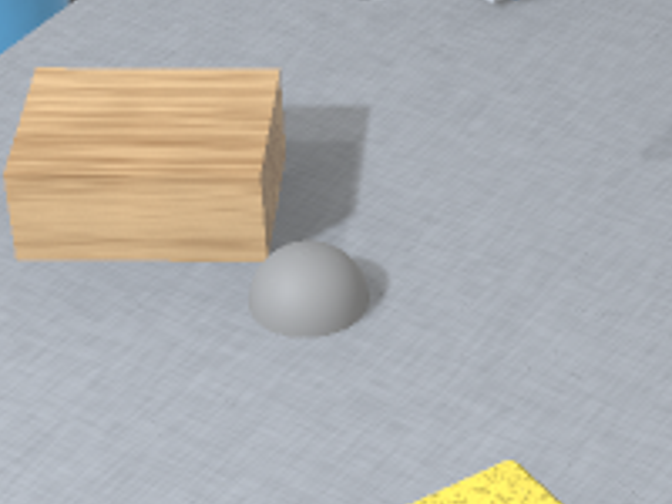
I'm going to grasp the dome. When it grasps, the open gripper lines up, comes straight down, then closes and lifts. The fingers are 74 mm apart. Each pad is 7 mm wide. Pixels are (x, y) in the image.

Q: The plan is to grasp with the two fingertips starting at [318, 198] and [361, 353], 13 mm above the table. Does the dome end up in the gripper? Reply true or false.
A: false
